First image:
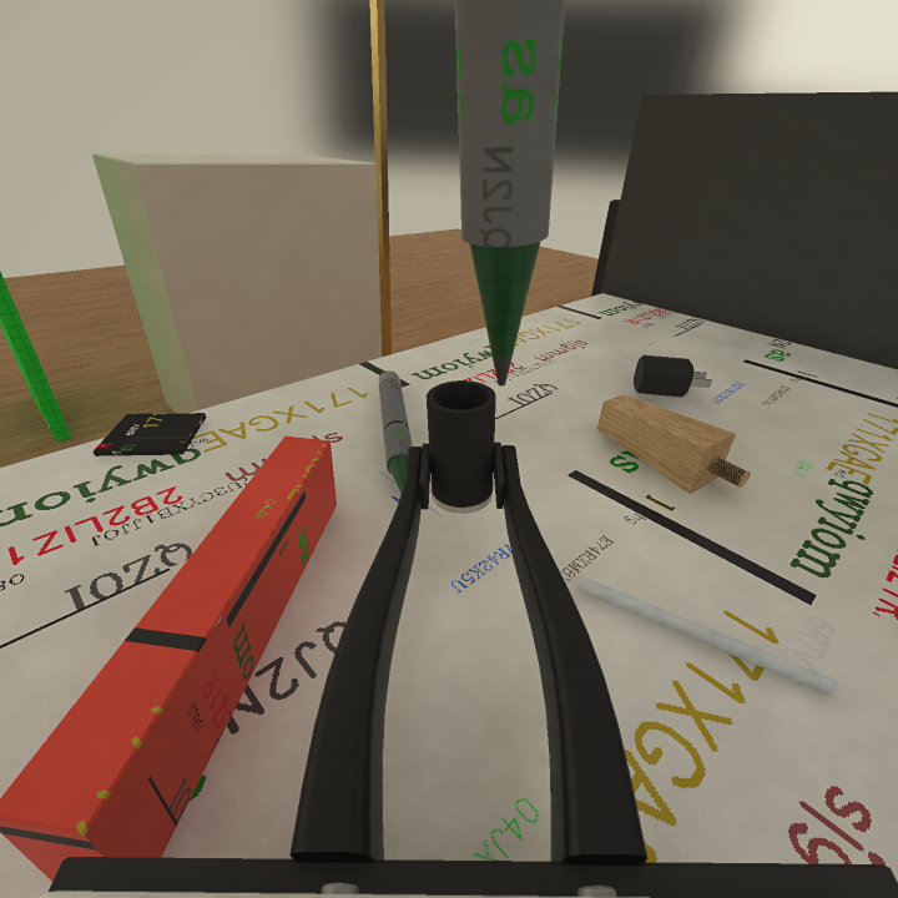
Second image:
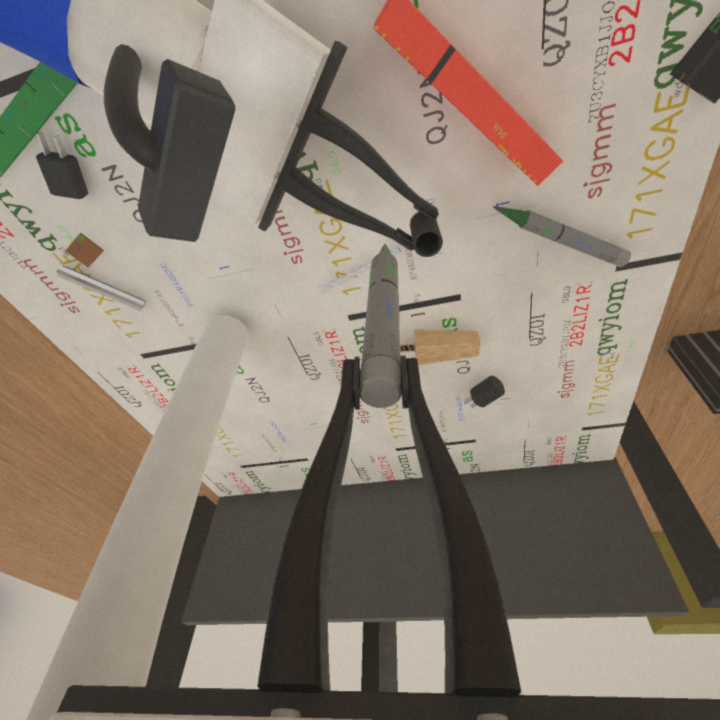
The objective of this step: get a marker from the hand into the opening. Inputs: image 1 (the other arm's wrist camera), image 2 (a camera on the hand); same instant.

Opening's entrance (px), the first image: (461, 395)
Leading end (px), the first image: (501, 384)
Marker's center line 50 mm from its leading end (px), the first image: (507, 110)
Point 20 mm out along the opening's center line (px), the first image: (460, 329)
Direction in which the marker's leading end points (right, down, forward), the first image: [0.05, 0.79, 0.61]
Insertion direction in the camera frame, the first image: [0.03, 0.83, 0.56]
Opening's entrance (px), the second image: (428, 243)
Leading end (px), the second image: (385, 244)
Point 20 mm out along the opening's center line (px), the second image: (431, 256)
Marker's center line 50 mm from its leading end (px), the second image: (383, 280)
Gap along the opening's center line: 18.2 mm
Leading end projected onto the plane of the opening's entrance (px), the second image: (384, 233)
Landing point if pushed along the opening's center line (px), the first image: (499, 452)
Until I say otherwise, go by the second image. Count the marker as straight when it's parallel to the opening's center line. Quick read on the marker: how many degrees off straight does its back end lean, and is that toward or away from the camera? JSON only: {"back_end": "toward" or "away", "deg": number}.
{"back_end": "toward", "deg": 3}
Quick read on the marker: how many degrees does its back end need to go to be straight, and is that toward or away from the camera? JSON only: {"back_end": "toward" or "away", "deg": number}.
{"back_end": "away", "deg": 3}
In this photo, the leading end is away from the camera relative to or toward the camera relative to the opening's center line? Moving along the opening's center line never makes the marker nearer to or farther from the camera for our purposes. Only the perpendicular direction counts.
Toward
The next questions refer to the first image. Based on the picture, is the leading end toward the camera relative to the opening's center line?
Yes
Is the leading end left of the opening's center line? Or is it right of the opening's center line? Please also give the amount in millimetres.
Right, 10.2 mm
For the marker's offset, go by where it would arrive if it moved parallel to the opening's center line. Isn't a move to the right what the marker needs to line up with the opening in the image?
No
